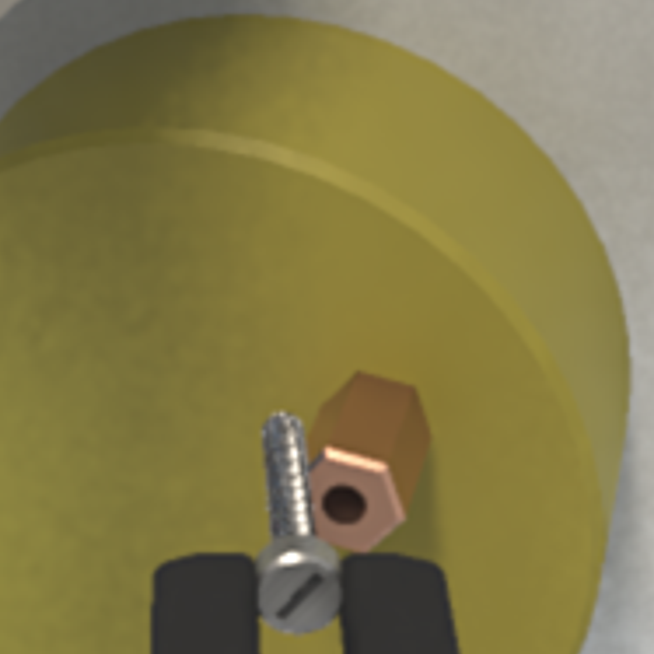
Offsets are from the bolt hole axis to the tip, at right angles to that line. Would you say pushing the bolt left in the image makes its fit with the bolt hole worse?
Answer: Yes

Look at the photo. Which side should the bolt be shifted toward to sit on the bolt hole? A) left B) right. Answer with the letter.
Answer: B

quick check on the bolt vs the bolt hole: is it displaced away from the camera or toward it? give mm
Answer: toward the camera, 5.7 mm

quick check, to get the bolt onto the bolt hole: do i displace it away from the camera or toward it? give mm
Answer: away from the camera, 5.7 mm

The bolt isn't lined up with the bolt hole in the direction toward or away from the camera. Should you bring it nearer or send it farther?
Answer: Farther

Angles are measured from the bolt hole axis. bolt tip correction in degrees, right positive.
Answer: 13.3

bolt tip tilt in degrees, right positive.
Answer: -13.3

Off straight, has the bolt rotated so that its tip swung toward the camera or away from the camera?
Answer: Away from the camera

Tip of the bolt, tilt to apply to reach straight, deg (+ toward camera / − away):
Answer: 7.2°

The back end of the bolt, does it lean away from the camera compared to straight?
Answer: No
